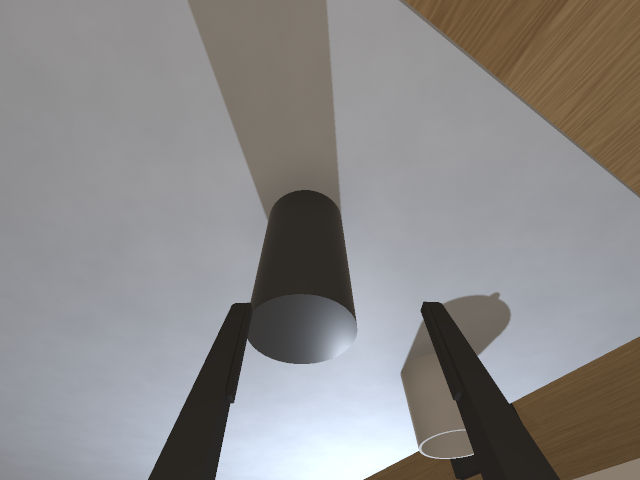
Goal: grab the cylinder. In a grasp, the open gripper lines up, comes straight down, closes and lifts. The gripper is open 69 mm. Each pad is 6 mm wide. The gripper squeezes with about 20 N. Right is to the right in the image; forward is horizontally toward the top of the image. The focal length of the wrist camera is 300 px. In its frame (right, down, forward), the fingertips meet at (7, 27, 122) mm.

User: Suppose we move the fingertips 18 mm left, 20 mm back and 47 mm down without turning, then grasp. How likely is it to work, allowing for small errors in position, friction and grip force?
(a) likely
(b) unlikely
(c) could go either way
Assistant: b
